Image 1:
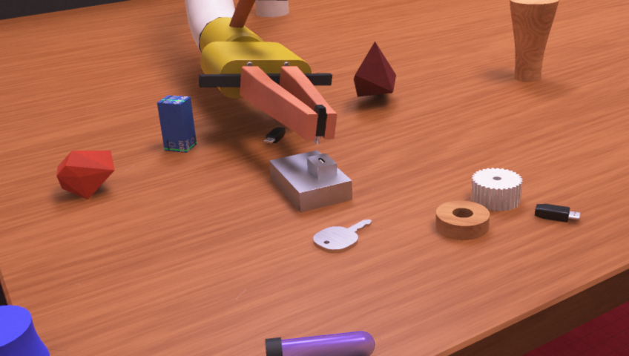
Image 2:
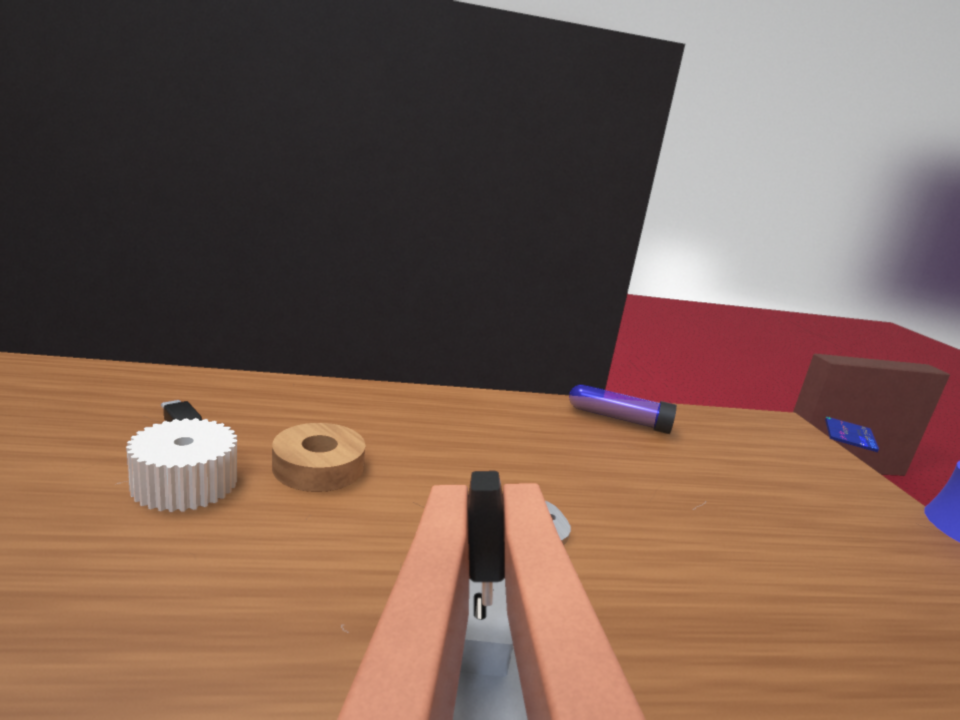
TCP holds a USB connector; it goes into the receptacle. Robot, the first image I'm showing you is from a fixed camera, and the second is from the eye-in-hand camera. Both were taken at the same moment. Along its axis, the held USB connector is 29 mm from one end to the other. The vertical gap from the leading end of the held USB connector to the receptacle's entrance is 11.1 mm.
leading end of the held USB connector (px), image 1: (316, 142)
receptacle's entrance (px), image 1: (321, 160)
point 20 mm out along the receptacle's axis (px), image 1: (320, 135)
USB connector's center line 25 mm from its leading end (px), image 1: (320, 111)
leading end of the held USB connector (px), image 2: (487, 593)
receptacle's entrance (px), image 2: (480, 605)
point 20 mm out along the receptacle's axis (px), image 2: (492, 537)
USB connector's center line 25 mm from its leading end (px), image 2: (485, 495)
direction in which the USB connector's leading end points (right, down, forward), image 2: [0.02, 0.95, 0.32]
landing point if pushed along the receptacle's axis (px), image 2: (480, 632)
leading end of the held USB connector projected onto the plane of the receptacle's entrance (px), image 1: (317, 156)
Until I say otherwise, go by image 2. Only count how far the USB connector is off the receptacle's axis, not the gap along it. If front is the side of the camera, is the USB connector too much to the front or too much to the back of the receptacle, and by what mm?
Too much to the front, 8.2 mm.
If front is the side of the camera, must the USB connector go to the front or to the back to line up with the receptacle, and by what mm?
To the back, 8.2 mm.
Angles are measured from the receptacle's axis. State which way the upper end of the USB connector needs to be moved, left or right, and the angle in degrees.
Right, 9 degrees
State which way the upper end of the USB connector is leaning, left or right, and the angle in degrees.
Left, 9 degrees
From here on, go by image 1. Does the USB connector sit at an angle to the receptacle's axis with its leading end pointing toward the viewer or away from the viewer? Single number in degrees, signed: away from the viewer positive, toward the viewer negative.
-2
